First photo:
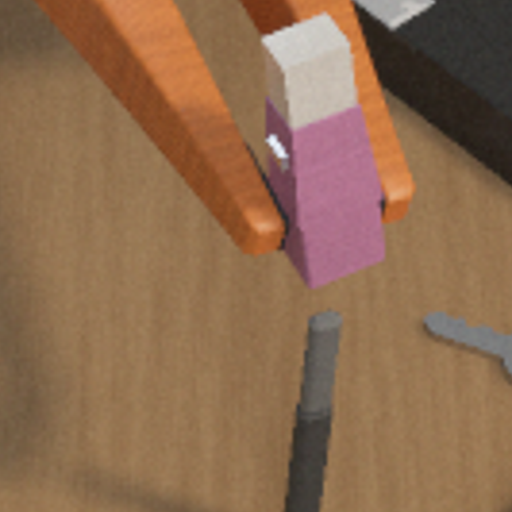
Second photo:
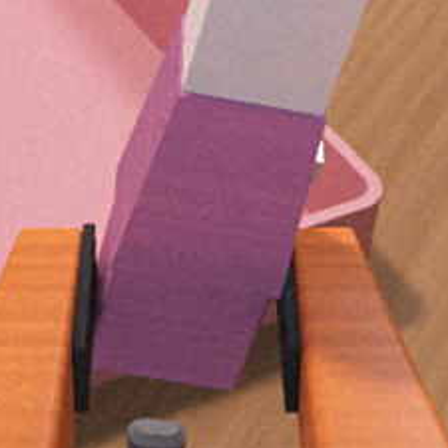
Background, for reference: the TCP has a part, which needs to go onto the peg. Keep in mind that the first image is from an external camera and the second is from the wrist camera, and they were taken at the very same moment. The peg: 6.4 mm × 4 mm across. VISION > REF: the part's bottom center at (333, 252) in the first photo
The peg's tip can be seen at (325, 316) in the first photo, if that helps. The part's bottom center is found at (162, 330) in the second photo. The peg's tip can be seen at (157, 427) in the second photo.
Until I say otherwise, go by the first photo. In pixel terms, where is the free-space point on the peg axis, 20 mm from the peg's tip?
(334, 242)
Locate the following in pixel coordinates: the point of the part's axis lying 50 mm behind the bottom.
(305, 45)
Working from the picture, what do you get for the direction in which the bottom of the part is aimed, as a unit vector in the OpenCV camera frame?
[0.09, 0.69, 0.72]
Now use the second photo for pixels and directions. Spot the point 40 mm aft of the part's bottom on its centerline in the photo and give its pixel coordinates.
(260, 42)
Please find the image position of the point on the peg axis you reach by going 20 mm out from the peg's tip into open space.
(171, 295)
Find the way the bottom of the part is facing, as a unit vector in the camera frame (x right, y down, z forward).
[-0.22, 0.69, 0.69]
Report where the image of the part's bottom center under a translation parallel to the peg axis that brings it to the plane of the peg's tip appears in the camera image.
(152, 434)
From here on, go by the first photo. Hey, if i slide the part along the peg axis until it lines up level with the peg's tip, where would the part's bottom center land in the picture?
(326, 311)
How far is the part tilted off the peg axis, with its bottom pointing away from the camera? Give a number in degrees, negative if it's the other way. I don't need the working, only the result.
-1
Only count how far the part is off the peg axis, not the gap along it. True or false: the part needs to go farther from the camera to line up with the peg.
False
